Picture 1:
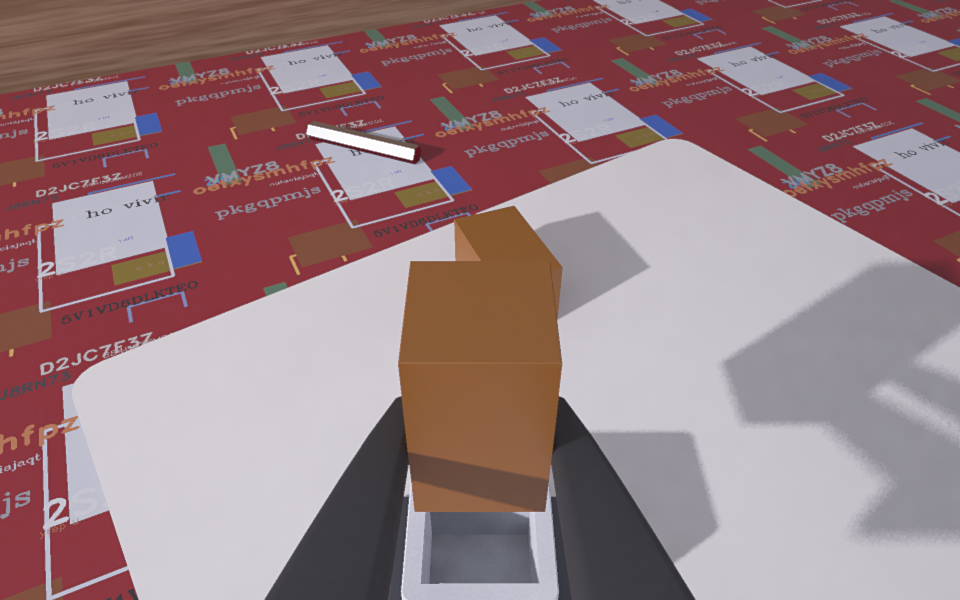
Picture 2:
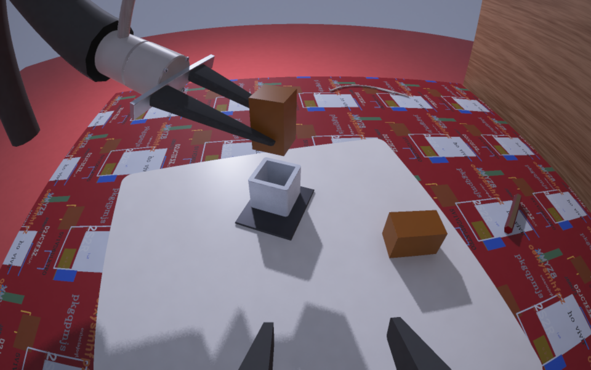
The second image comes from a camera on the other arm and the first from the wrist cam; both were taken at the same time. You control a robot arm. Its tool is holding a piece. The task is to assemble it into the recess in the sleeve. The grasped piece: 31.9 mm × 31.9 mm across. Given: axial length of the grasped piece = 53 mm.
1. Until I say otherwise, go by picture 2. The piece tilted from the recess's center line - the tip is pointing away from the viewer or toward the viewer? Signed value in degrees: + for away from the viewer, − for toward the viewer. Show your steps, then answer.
Tip at (274, 143)
50 mm back along its center line: (273, 96)
If it were straight, that would be at (273, 96)
The difference has a component of 0.0 px toward the viewer
At about 0.47 px/mm, that's 0.0 / 0.47 = 0.0 mm
Its rear end leans asin(0.0 / 50) = 0° that way
Final answer: 0
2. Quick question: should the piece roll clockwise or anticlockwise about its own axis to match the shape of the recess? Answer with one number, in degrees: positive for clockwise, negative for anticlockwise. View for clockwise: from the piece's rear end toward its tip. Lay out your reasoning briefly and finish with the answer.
Across its tip, its midline runs from (259, 140) to (290, 147)
Matched to the recess, that would run from (259, 140) to (290, 147)
So it's rolled about 0°
Final answer: 0
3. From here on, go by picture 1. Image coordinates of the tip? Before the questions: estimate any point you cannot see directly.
(479, 458)
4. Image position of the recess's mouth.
(480, 529)
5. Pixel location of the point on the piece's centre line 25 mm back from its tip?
(480, 395)
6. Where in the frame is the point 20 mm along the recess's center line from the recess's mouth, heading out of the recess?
(480, 491)
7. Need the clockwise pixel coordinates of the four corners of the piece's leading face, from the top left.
(422, 410), (537, 410), (545, 512), (414, 512)
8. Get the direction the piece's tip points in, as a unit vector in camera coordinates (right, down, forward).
[0.00, 0.75, 0.67]
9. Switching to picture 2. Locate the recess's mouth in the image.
(275, 172)
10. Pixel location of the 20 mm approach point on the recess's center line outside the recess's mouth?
(274, 156)
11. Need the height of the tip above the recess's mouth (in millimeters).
35.1
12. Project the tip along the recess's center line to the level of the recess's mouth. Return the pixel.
(275, 172)
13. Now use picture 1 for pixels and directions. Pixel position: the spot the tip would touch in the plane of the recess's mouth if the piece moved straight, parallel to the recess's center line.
(480, 529)
